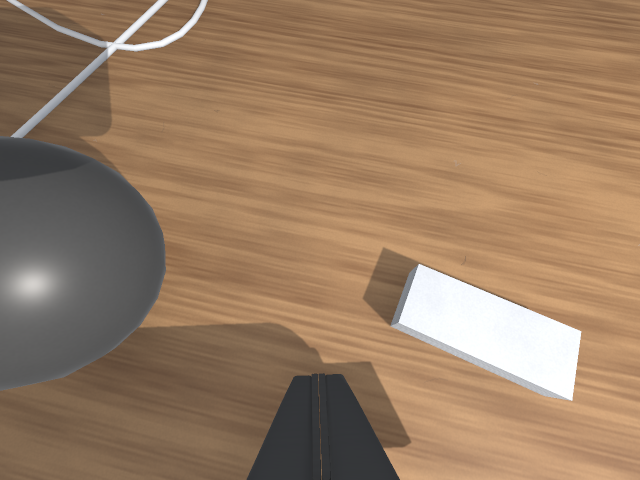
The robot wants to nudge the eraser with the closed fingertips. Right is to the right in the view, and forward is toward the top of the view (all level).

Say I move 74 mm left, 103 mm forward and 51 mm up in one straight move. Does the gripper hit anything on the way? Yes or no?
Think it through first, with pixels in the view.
Path of the gripper's tip: (318, 383) to (84, 34)
Height above the table: 7 mm to 58 mm
After 70 mm, a finger hits the ball at (113, 267).
Answer: Yes

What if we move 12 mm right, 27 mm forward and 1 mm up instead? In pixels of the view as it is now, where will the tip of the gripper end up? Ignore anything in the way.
(350, 305)

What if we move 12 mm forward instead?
(318, 346)
